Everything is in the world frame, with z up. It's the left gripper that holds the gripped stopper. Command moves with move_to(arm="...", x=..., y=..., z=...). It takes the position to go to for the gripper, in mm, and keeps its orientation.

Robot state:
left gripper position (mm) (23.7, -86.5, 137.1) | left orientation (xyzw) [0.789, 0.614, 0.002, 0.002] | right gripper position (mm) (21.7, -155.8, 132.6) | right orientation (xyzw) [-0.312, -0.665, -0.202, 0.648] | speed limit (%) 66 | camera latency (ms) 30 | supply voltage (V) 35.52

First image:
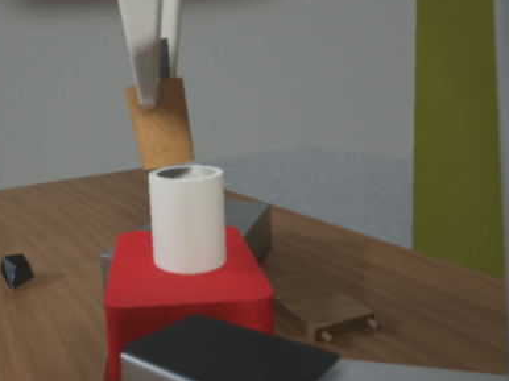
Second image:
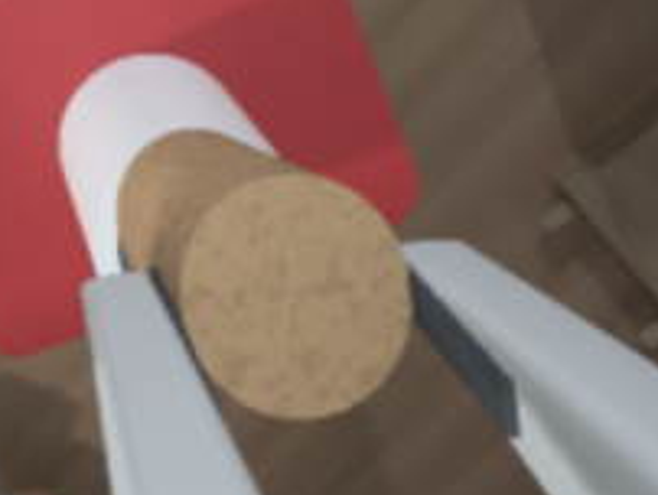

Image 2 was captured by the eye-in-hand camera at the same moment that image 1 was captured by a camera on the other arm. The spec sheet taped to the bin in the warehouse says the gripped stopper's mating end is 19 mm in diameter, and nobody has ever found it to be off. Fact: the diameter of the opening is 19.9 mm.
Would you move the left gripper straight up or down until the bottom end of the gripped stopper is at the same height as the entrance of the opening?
move_to(arm="left", x=23.7, y=-86.5, z=133.8)
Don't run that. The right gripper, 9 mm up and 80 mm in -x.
move_to(arm="right", x=-58.3, y=-155.8, z=141.6)
